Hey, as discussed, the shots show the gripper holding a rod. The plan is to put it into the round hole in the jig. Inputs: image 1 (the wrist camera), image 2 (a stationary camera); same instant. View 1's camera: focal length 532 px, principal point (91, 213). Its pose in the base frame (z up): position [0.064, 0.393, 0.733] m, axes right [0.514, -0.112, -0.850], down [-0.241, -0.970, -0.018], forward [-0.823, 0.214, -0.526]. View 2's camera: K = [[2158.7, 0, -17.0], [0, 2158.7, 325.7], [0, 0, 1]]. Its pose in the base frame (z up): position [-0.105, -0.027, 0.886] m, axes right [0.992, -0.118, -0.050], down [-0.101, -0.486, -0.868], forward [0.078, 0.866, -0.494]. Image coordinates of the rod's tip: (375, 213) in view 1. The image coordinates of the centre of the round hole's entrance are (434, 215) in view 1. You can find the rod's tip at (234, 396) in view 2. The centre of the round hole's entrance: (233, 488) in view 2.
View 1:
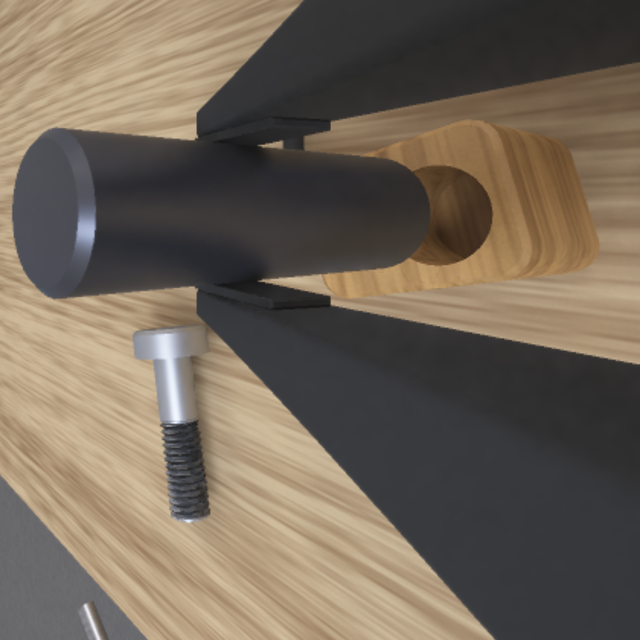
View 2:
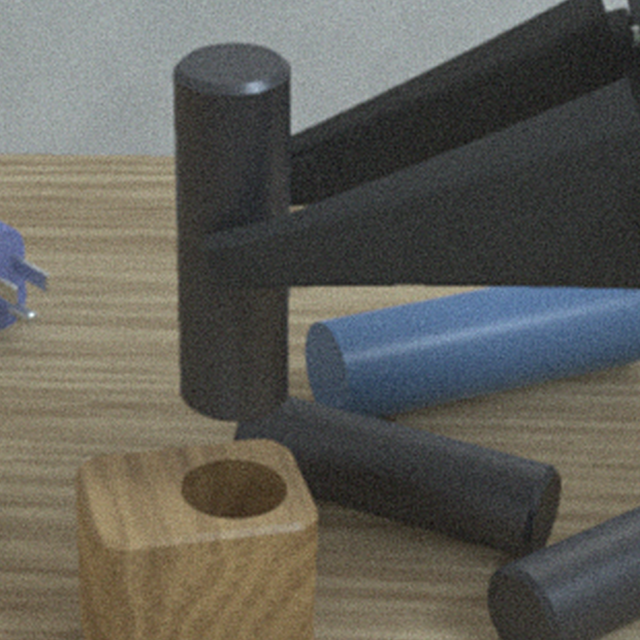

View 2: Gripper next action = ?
It's lined up and straight, so slide it straight in.
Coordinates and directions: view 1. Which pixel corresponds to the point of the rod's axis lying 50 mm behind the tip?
(222, 213)
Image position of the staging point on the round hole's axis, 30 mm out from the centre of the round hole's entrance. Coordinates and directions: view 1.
(368, 213)
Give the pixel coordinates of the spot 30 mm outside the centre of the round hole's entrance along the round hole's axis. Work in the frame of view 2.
(234, 386)
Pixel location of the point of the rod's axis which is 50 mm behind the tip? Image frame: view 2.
(232, 214)
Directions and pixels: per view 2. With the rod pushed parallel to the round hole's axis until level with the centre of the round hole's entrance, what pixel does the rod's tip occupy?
(233, 488)
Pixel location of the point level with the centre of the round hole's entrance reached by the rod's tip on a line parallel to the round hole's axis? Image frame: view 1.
(433, 215)
